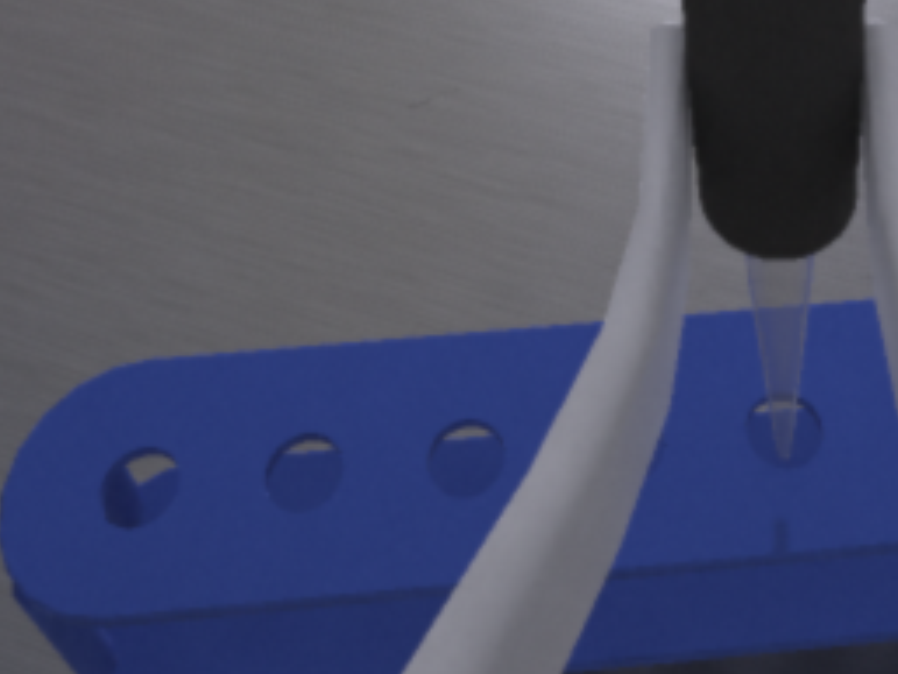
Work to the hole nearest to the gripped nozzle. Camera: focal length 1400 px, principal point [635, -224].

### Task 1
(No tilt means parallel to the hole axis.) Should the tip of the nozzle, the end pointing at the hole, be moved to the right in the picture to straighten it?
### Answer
No
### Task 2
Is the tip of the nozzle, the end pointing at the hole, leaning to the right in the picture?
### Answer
Yes
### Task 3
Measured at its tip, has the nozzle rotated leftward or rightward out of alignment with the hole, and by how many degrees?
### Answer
Rightward, 4.2°
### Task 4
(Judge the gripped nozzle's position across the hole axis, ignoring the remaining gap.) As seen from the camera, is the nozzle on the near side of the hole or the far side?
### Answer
near
